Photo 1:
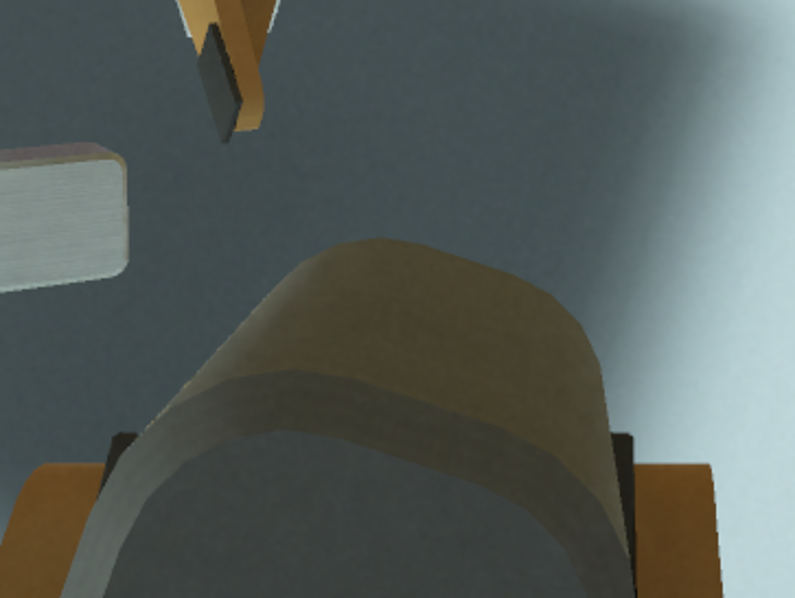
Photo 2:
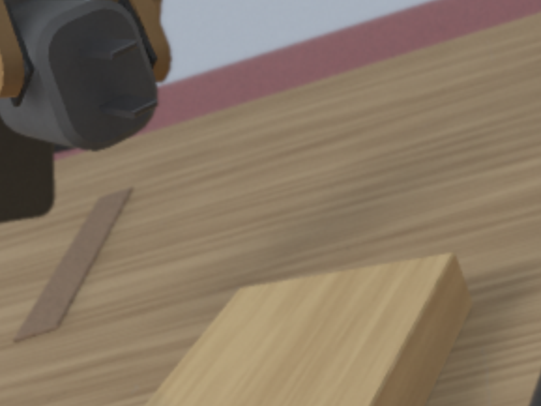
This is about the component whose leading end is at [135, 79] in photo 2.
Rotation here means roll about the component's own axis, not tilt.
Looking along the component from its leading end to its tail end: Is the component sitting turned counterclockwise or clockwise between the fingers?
counterclockwise
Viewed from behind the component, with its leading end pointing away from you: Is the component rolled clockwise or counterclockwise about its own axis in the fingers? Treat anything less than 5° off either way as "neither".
clockwise
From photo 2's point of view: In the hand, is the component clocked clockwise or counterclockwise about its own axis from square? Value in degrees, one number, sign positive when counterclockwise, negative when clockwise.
19
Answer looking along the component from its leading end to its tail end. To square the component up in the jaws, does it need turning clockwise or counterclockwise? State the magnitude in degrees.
19° clockwise
